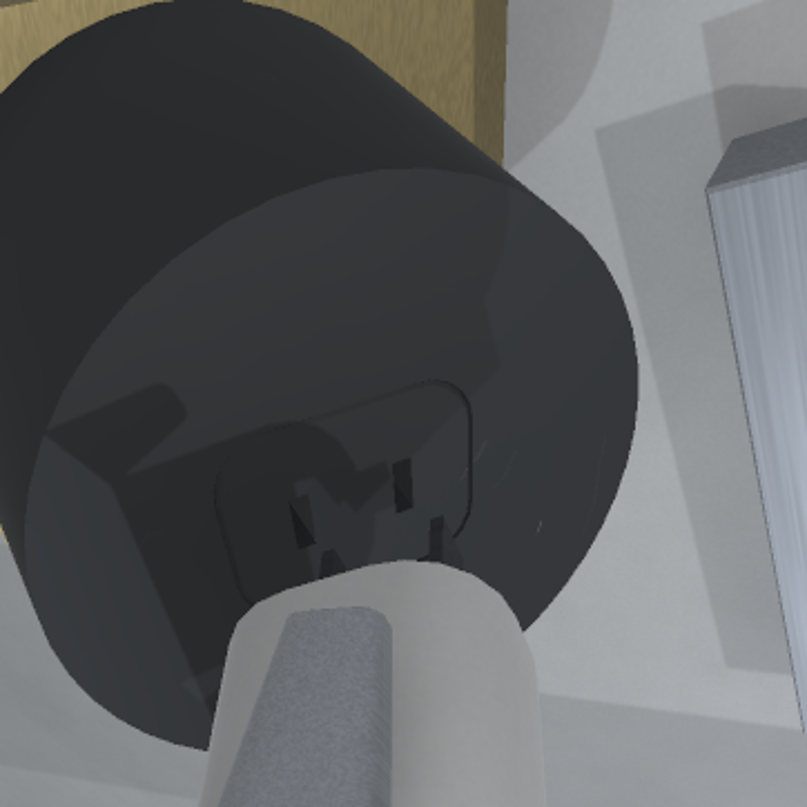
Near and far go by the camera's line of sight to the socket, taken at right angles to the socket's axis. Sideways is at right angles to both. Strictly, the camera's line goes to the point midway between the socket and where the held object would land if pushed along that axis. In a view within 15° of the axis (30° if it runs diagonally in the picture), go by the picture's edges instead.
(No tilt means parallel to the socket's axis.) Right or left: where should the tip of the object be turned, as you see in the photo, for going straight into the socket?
left

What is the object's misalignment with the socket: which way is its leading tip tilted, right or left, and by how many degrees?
Right, 24.7 degrees

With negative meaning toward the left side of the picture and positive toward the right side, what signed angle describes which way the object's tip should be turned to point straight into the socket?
-24.7°

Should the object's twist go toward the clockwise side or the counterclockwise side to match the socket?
clockwise

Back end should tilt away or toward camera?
away

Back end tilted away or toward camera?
toward

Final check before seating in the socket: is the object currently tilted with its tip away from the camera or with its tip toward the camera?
It is tilted with its tip 14.6° away from the camera.
